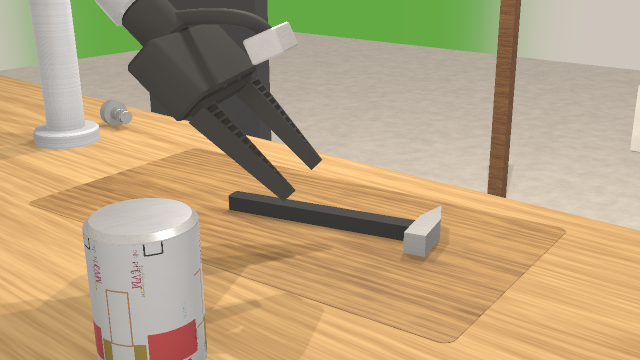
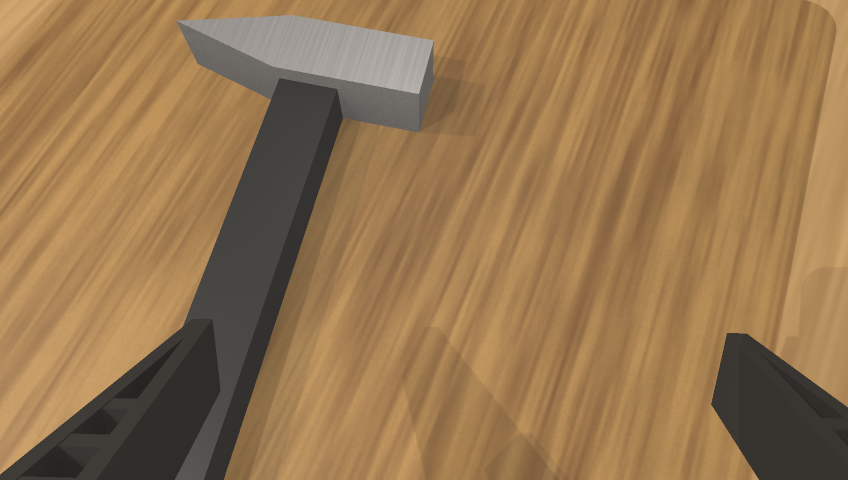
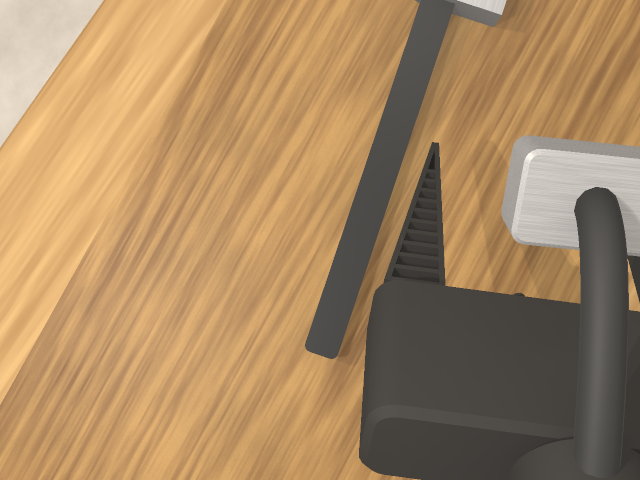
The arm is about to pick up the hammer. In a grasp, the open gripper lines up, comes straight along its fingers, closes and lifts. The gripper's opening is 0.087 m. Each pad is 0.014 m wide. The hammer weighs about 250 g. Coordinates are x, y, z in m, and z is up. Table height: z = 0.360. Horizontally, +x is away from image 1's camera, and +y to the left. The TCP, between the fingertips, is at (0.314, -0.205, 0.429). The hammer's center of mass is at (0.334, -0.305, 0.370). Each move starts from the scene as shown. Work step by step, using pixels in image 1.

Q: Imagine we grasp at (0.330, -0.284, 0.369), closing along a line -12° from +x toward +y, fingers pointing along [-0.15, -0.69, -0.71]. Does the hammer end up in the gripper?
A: Open fingertips: (380, 250) and (392, 215)
Their height above the table: 0.009 m
Way in: clear.
The fingers overlap it by 0.016 m from their tips.
Width at the pads: 0.019 m
Once gripped, the pads press on it head-on.
Weight: about 250 g
Center of mass: (409, 229)
The pads can hold that.
Answer: Yes.

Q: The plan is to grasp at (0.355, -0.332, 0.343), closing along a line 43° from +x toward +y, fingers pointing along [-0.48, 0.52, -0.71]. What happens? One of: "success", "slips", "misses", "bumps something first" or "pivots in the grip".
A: Open fingertips: (399, 234) and (467, 259)
Their height above the table: -0.017 m
Way in: a finger hits the table at (487, 236).
Answer: bumps something first

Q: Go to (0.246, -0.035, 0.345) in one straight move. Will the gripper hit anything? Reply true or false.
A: Path of the gripper's tip: (304, 179) to (107, 298)
Height above the table: 0.069 m to -0.015 m
After 0.108 m, a finger hits the pyramid at (155, 251).
Answer: true

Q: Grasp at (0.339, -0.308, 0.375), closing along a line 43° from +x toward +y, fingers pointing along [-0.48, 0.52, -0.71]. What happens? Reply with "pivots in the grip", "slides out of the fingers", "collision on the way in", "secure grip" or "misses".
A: Open fingertips: (378, 211) and (447, 235)
Their height above the table: 0.015 m
Way in: clear.
The fingers overlap it by 0.016 m from their tips.
Width at the pads: 0.049 m
Once gripped, the pads press on it about 10° from head-on.
Weight: about 250 g
Center of mass: (409, 229)
The pads can hold that.
Answer: secure grip

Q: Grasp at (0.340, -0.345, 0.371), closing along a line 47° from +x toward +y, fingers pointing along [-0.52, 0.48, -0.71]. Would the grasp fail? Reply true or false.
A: Open fingertips: (412, 215) and (488, 237)
Their height above the table: 0.011 m
Way in: clear.
The fingers overlap it by 0.020 m from their tips.
Width at the pads: 0.014 m
Once gripped, the pads press on it about 15° from head-on.
Weight: about 250 g
Center of mass: (409, 229)
The pads can hold that.
Answer: false

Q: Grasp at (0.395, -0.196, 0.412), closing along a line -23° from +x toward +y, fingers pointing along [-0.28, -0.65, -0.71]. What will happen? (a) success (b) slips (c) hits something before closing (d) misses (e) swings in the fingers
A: Open fingertips: (278, 182) and (313, 158)
Their height above the table: 0.052 m
Way in: clear.
Between the pads: nothing. They close 0.044 m short of it.
Answer: d
